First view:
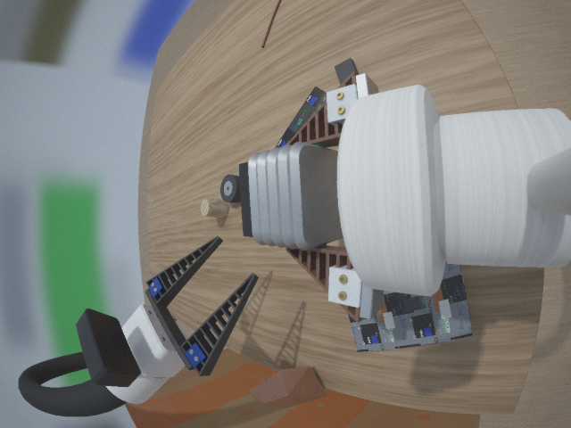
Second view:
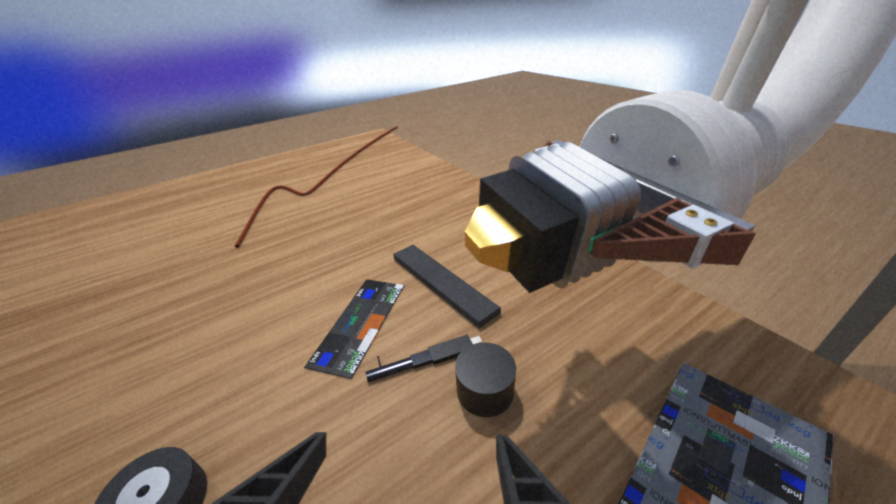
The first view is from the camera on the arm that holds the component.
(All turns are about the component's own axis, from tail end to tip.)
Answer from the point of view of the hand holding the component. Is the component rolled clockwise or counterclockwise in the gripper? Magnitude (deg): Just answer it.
4.9° counterclockwise

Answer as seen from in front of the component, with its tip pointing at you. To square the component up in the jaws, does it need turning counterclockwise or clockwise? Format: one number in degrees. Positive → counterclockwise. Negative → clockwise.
4.9

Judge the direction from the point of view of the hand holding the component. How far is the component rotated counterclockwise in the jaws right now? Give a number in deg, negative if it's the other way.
4.9

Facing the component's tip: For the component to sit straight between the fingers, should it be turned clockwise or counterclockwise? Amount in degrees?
4.9° counterclockwise

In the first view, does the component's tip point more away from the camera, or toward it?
away
